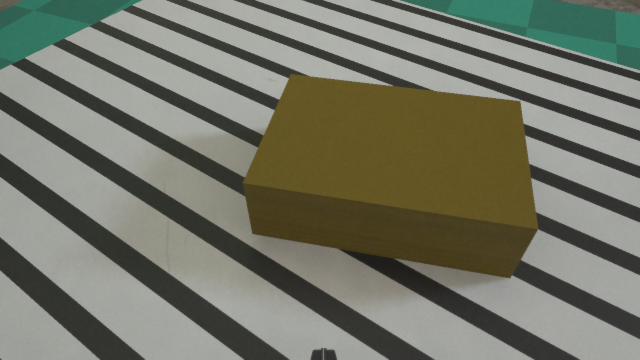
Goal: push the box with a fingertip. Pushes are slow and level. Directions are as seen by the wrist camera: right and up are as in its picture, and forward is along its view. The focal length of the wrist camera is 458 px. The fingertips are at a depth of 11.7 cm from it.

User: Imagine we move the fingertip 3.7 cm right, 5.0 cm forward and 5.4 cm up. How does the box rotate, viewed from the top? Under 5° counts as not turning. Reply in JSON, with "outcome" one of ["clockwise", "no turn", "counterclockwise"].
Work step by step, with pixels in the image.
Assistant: The push goes from [323, 355] to [423, 155].
In the image, it goes mostly up.
The center of mass is at [389, 166]. Projected to the push's height, it's at [388, 173].
The push's line passes right of the center of mass.
Pushing up, right of the center of mass, turns it counterclockwise.
Answer: {"outcome": "counterclockwise"}
